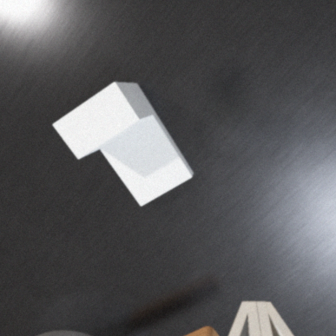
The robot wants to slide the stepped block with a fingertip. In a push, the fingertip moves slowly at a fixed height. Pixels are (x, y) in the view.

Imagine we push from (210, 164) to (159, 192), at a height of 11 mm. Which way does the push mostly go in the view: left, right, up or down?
left

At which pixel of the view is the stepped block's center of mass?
(124, 134)

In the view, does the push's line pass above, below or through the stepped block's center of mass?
Below it

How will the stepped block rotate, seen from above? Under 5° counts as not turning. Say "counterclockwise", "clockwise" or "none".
clockwise
